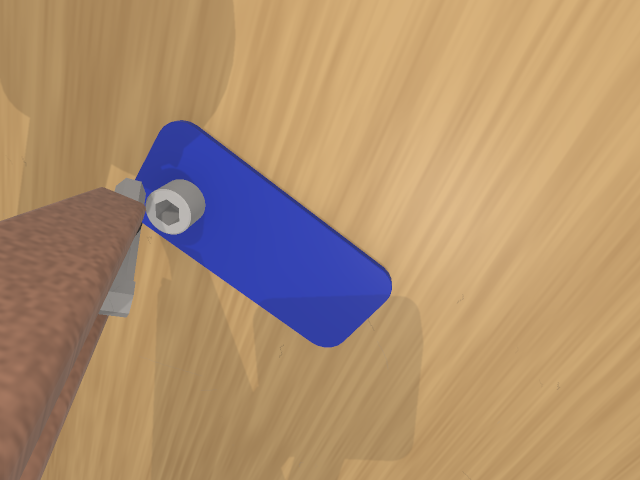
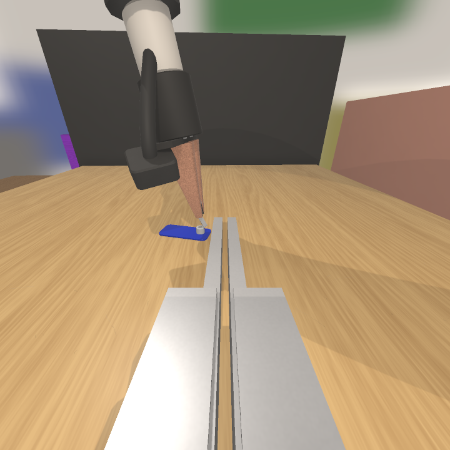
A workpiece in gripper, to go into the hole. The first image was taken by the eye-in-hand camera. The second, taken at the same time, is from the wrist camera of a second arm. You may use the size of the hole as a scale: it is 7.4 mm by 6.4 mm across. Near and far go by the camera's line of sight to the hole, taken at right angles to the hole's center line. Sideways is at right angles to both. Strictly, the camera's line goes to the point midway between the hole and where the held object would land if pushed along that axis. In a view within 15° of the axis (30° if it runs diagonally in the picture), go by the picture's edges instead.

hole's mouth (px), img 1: (167, 212)
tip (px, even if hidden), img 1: (131, 188)
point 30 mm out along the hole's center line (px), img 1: (88, 268)
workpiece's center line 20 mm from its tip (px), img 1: (121, 239)
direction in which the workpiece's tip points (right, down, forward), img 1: [-0.24, -0.62, 0.75]
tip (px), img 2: (205, 226)
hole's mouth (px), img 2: (200, 227)
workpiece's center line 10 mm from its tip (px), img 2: (202, 220)
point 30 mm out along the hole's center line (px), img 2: (199, 208)
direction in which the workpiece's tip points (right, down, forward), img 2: [0.46, 0.82, 0.34]
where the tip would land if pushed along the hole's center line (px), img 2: (205, 228)
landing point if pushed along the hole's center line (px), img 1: (140, 184)
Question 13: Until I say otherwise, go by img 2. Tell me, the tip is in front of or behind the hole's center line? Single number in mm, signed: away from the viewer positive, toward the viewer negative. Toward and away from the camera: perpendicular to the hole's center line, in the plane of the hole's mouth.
-5
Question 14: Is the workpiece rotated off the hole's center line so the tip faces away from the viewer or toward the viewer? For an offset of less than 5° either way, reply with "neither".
toward
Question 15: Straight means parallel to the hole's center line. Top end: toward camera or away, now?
away
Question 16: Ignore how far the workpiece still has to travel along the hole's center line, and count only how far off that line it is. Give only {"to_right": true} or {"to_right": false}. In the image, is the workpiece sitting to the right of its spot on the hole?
{"to_right": true}
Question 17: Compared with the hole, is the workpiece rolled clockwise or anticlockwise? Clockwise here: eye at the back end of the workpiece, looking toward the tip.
anticlockwise
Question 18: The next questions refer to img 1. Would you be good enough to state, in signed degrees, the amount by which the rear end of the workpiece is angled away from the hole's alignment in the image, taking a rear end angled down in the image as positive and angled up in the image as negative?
+24°
